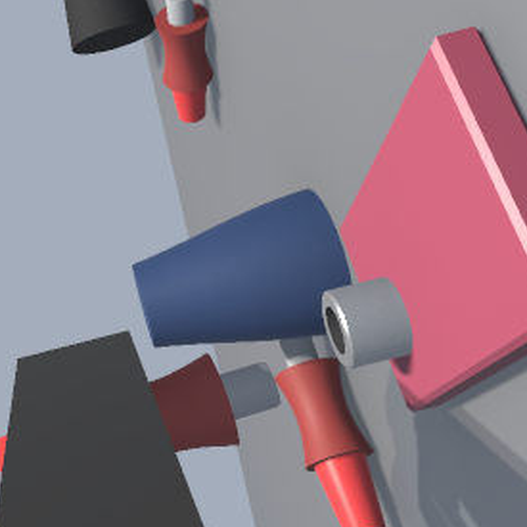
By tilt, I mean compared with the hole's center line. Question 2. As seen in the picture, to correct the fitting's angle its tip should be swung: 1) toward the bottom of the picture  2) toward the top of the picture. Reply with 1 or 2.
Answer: 1
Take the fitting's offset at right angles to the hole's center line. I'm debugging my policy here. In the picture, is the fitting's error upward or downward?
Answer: Downward
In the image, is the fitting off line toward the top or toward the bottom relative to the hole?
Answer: Toward the bottom
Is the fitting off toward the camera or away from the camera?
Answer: away from the camera
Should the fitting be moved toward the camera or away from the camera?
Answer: toward the camera
